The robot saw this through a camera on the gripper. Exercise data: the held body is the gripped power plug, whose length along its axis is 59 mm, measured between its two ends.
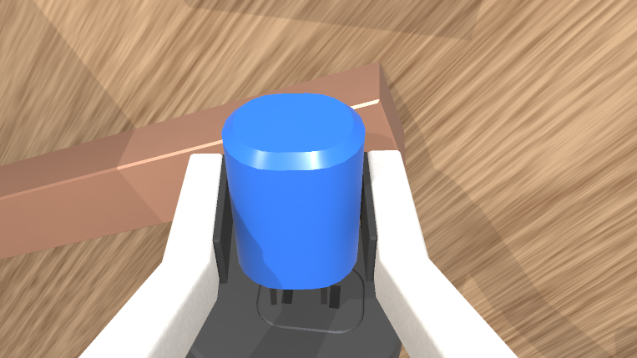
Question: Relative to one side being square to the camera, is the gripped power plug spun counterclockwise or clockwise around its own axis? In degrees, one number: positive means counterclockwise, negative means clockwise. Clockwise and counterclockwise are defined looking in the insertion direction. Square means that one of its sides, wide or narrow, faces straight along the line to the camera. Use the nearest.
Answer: -1
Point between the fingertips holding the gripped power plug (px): x=295, y=174
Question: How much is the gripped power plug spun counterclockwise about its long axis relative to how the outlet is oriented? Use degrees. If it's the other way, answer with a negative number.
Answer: 6
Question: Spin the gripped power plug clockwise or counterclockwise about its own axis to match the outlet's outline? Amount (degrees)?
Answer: 6 deg clockwise
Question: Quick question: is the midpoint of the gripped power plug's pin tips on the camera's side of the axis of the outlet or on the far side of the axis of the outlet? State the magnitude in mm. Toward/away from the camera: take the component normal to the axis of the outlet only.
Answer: 5 mm to the camera's side
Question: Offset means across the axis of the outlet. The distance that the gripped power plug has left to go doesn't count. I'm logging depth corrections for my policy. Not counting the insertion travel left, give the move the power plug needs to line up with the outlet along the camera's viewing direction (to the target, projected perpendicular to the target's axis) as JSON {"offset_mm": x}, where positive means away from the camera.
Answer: {"offset_mm": 5}
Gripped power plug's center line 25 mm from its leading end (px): x=296, y=231
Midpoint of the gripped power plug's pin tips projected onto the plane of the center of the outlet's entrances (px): x=298, y=308
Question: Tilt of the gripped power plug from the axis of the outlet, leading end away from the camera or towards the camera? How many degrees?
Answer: 3 deg away
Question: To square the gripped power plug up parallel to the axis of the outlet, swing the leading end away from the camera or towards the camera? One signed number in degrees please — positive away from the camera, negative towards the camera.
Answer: -3
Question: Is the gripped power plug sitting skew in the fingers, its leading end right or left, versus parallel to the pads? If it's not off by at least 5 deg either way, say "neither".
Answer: neither
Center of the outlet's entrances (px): x=311, y=294
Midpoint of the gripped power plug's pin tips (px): x=299, y=294
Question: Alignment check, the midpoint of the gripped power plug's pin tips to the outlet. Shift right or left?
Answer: Right
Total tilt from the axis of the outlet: 4 deg
